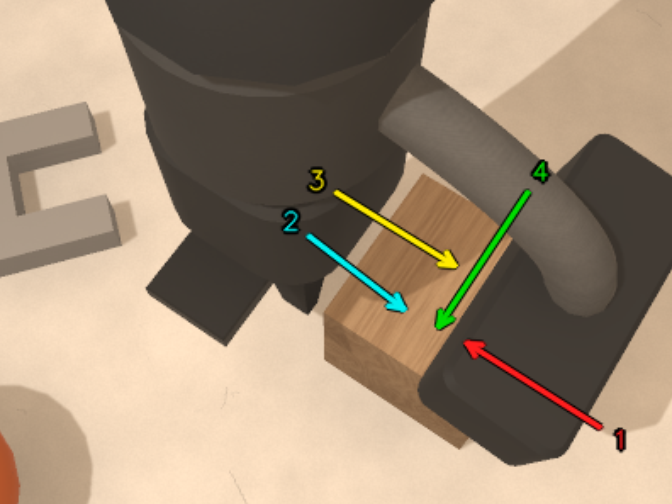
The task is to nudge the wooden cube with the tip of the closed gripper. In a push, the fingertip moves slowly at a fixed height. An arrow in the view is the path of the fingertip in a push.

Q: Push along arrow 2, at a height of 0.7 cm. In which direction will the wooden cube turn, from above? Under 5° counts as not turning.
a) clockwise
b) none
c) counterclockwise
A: b
